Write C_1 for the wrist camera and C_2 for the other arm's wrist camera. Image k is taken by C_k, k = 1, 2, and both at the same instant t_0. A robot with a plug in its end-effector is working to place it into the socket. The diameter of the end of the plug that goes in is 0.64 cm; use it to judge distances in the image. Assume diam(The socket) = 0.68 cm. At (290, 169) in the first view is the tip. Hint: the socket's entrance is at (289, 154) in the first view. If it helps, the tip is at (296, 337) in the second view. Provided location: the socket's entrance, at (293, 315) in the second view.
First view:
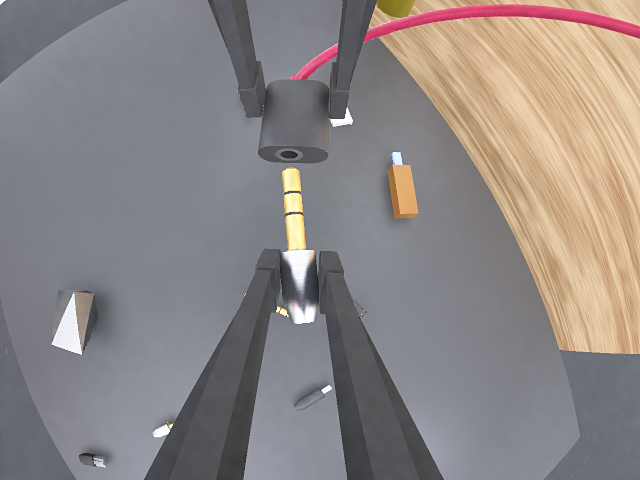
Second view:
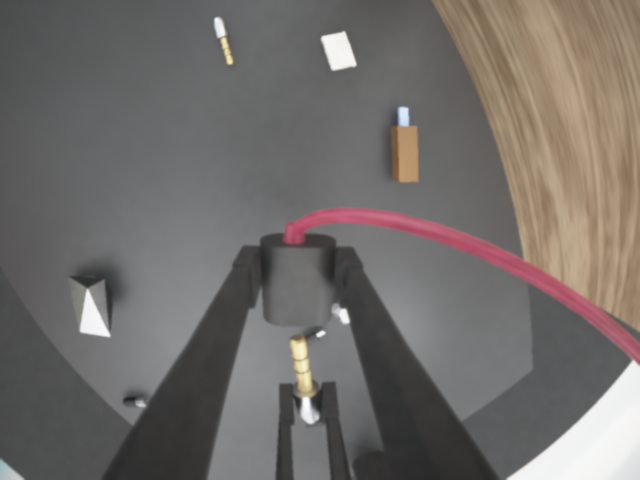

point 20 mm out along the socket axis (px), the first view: (285, 204)
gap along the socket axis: 8 mm
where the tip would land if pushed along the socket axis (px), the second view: (296, 321)
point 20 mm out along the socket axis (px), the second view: (294, 353)
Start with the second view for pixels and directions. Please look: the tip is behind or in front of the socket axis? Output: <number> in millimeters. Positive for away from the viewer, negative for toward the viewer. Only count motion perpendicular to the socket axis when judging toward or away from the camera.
-4
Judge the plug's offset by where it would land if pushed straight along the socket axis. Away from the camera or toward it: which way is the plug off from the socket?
toward
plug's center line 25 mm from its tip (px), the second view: (304, 380)
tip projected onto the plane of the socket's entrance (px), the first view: (291, 150)
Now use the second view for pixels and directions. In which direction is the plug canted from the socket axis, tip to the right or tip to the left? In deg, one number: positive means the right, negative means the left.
-7
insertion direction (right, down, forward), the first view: [0.03, -0.99, 0.17]
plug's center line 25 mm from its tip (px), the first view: (295, 238)
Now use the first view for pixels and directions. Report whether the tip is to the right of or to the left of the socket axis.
right
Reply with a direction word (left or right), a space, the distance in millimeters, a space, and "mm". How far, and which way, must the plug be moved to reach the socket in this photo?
left 1 mm
